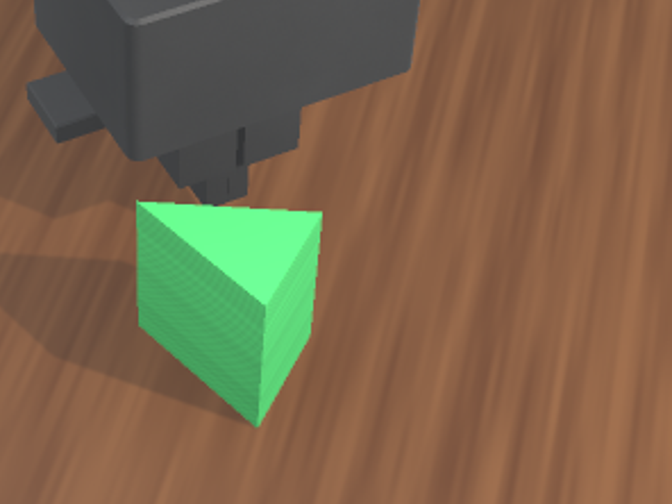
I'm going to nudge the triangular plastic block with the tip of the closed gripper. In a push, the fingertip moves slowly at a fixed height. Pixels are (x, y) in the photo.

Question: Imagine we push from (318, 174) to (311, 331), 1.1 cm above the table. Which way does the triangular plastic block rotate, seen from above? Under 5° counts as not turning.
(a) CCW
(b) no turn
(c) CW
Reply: c
